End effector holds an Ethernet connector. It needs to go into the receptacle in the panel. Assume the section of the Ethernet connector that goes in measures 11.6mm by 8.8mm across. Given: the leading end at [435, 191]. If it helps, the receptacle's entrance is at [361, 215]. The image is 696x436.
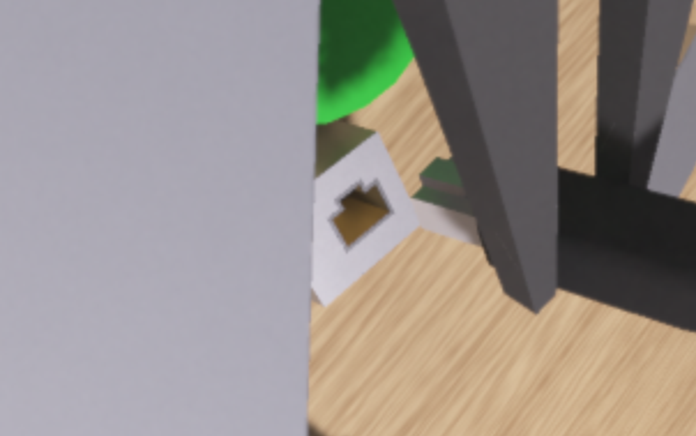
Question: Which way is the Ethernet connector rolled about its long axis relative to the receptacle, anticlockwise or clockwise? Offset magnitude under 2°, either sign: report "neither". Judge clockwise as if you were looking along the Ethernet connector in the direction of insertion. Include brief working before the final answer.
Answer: Across its leading end, its midline runs from [414, 212] to [454, 170]
Matched to the receptacle, that would run from [414, 213] to [454, 170]
So it's rolled about 0°
Answer: neither
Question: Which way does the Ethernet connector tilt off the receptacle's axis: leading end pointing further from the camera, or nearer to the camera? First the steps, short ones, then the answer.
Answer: Leading end at [435, 191]
30 mm back along its center line: [587, 236]
If it were straight, that would be at [566, 234]
The difference has a component of 23.1 px further from the camera
At about 4.09 px/mm, that's 23.1 / 4.09 = 5.6 mm
Its back end leans asin(5.6 / 30) = 11° that way, so its leading end points nearer to the camera
Answer: Nearer
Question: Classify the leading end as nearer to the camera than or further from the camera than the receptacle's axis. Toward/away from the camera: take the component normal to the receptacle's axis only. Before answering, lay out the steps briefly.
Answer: Leading end at [435, 191], receptacle at [361, 215]
Gap along the axis ≈ 31.7 mm
Pushed straight in, it lands at [326, 156]
Its miss has a component of 51.1 px nearer to the camera
Scale that way ≈ 4.29 px/mm
Offset = 51.1 / 4.29 = 11.9 mm
Answer: Nearer
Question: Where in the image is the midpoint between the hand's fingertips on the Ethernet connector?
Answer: [575, 255]
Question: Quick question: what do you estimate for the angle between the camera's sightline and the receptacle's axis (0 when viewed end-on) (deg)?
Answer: 38
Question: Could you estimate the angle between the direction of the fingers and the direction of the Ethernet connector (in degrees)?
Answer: 78
